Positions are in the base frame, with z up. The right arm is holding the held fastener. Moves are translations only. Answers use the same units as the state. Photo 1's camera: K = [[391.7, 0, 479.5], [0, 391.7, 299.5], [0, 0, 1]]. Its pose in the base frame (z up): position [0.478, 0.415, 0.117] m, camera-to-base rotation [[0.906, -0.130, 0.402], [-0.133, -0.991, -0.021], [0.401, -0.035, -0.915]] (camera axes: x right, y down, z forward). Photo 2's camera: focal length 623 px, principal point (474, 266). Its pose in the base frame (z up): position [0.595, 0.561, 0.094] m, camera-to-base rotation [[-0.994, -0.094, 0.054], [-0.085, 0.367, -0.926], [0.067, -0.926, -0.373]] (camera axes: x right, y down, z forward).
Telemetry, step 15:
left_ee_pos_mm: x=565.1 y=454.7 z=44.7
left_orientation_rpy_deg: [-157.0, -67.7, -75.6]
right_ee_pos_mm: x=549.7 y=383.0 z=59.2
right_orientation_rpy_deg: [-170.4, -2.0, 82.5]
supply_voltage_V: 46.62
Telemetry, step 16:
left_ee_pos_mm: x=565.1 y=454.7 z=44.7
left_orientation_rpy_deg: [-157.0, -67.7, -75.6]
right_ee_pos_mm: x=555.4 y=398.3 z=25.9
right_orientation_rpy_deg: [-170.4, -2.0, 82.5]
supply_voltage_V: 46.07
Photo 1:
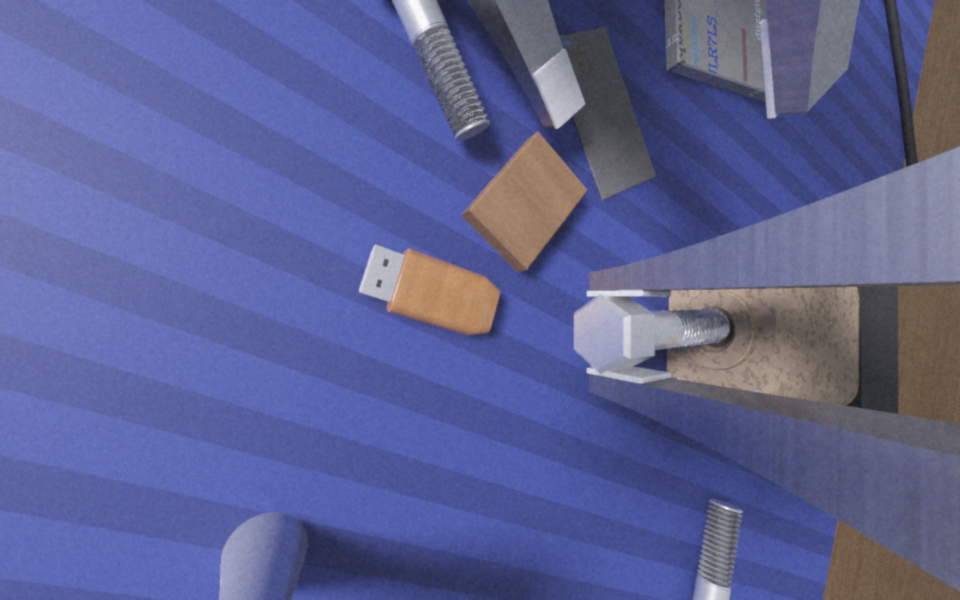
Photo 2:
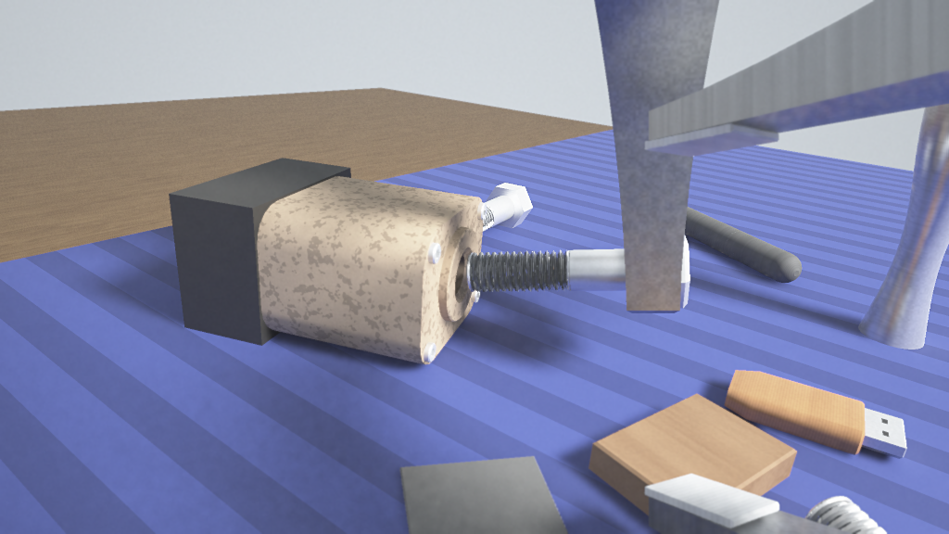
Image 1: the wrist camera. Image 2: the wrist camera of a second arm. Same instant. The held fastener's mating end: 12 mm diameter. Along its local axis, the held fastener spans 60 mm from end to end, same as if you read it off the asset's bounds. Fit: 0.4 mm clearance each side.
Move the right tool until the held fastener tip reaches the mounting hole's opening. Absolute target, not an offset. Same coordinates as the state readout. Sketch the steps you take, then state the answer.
Now at x=555.4 y=398.3 z=25.9
Move by x=2.0 y=-1.6 z=-1.8
x: 555.4 + 2.0 = 557.4
y: 398.3 - 1.6 = 396.7
z: 25.9 - 1.8 = 24.1
Answer: x=557.4 y=396.7 z=24.1

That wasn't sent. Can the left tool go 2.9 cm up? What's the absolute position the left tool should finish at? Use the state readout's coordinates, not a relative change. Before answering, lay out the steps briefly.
Now at x=565.1 y=454.7 z=44.7
Move by x=0.0 y=0.0 z=29.0
x: 565.1 + 0.0 = 565.1
y: 454.7 + 0.0 = 454.7
z: 44.7 + 29.0 = 73.7
Answer: x=565.1 y=454.7 z=73.7

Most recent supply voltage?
46.07 V
